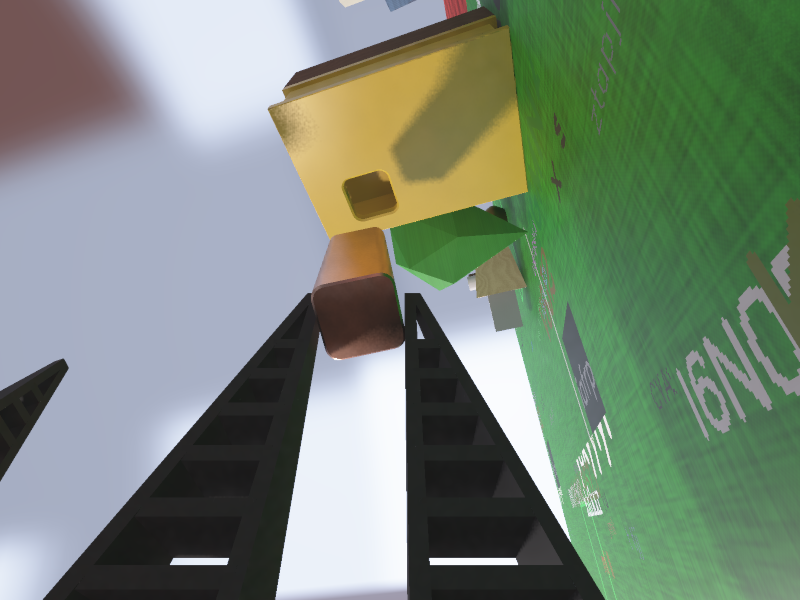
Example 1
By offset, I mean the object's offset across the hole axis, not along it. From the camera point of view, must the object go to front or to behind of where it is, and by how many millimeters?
To behind, 2 mm
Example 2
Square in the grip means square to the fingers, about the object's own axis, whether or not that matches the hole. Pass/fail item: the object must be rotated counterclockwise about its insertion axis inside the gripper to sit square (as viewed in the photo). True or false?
False
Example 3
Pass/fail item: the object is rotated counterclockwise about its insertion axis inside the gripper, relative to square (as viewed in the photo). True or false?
True
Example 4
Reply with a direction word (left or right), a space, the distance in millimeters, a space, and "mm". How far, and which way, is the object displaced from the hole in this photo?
left 1 mm
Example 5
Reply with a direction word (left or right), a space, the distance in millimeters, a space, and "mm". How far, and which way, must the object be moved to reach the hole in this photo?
right 1 mm
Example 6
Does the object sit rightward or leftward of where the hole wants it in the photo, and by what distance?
Leftward, 1 mm
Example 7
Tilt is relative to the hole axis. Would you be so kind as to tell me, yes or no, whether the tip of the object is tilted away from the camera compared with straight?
Yes
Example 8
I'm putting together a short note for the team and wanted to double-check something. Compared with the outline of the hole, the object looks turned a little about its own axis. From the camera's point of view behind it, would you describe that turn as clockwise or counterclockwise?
Clockwise
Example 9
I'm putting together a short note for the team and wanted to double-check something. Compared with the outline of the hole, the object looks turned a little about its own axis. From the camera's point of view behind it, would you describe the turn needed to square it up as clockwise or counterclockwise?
Counterclockwise
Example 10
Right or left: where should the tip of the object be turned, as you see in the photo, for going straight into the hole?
right
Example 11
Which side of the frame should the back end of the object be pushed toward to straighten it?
Left
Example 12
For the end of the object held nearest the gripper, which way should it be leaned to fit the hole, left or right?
left
